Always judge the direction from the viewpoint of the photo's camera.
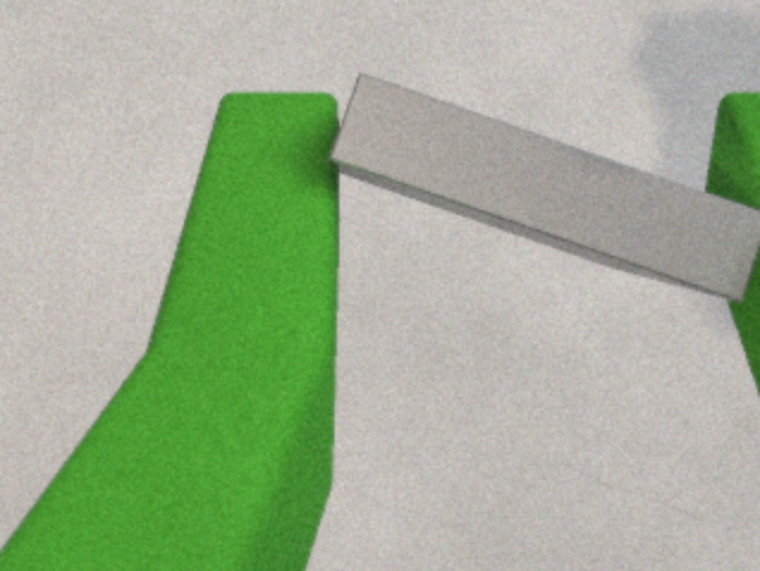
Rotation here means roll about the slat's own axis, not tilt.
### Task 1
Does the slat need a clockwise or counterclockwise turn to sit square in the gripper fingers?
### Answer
counterclockwise

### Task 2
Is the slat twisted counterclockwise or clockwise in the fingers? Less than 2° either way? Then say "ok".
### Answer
clockwise
